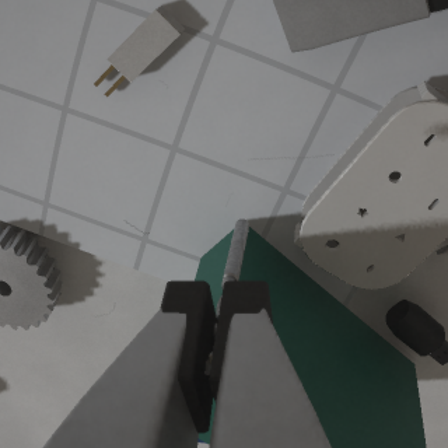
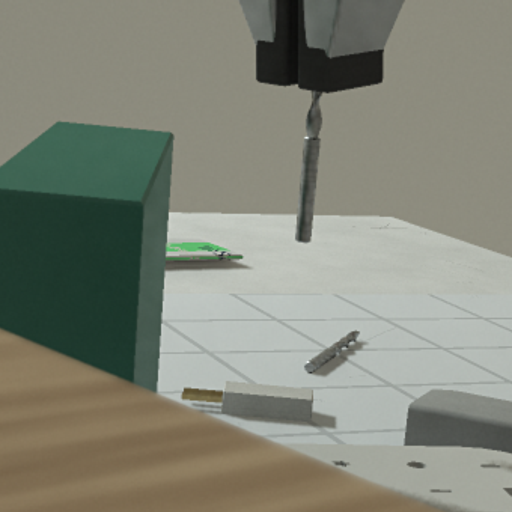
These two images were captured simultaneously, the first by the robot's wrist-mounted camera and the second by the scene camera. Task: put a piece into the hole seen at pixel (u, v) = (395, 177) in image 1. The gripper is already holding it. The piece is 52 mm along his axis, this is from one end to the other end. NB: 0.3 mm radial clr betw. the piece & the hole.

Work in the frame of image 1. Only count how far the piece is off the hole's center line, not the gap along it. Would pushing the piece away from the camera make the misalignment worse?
No

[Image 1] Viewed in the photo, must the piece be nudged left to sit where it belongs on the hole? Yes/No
No
